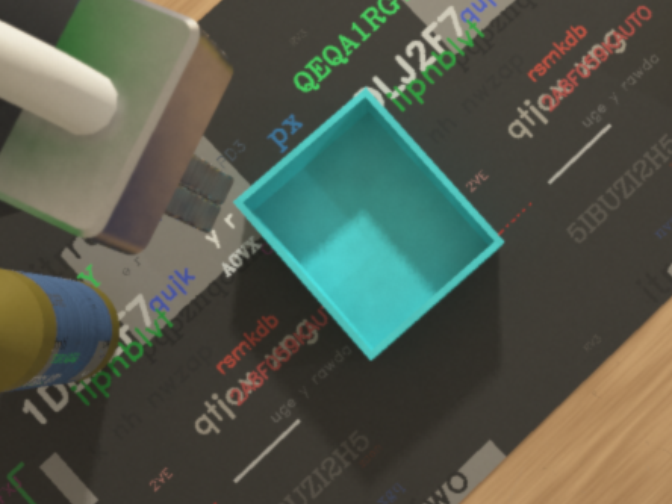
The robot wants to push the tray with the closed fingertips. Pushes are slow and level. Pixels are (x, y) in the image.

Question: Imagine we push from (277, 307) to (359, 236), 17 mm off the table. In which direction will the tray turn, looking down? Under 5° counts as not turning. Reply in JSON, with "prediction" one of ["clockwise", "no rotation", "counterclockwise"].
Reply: {"prediction": "no rotation"}
